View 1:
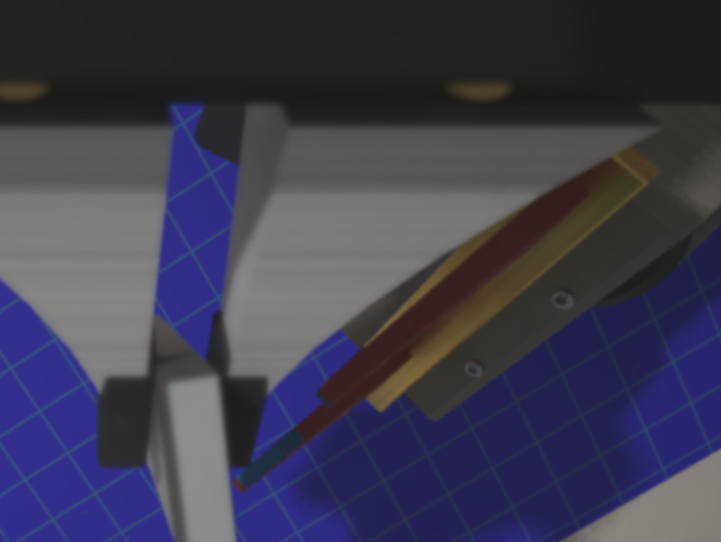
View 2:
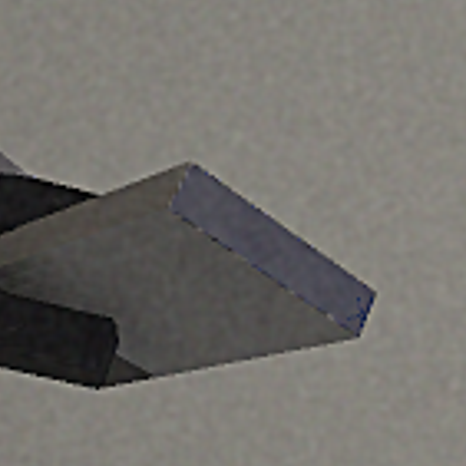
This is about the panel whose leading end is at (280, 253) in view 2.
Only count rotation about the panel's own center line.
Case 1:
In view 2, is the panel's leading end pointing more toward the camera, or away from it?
toward
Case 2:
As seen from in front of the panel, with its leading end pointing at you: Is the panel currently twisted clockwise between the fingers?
yes
